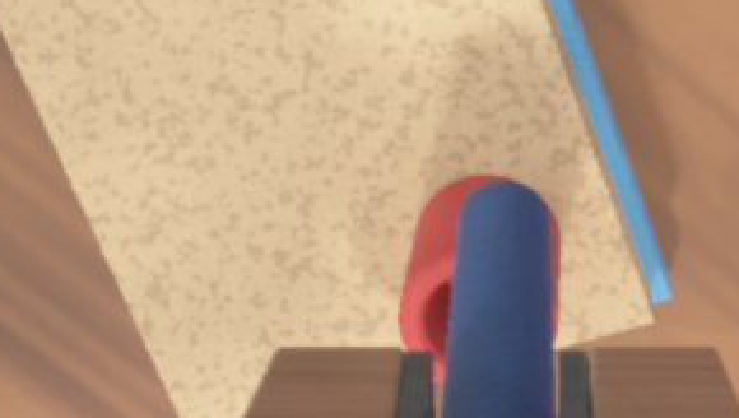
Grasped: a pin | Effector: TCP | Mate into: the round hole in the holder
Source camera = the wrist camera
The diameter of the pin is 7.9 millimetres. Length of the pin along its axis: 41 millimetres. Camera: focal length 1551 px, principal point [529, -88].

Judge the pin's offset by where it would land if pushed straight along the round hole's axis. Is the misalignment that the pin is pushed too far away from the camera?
No

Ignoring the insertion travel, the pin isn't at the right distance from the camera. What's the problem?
It's too close to the camera.

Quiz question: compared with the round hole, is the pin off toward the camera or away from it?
Toward it

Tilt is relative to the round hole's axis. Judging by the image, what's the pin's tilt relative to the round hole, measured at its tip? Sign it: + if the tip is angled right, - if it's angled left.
-2°

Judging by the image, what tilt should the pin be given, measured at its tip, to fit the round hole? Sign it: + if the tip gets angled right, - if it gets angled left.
2°

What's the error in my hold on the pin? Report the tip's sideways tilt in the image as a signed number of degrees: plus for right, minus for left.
-2°

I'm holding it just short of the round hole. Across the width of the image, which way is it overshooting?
To the right.
